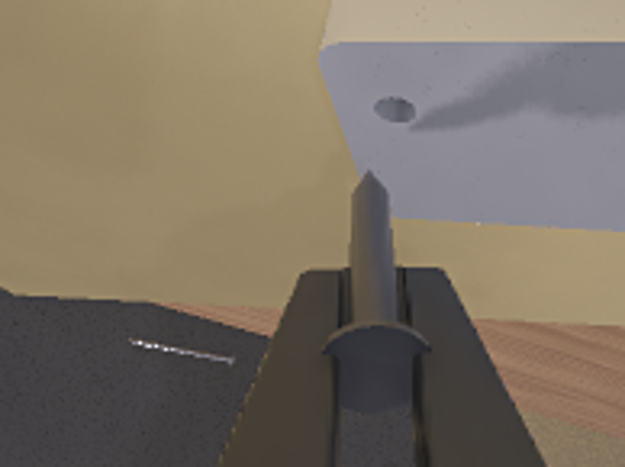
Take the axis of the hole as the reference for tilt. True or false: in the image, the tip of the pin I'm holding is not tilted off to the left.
False
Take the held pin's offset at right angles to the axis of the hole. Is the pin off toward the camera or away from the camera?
away from the camera
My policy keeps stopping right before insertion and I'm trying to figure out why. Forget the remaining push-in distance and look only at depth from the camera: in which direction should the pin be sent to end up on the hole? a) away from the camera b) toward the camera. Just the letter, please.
b
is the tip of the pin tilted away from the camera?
yes
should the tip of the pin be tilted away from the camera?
no
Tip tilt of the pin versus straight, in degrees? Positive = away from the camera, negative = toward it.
+32°
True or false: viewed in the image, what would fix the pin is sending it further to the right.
True
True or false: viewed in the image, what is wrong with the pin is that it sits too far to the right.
False
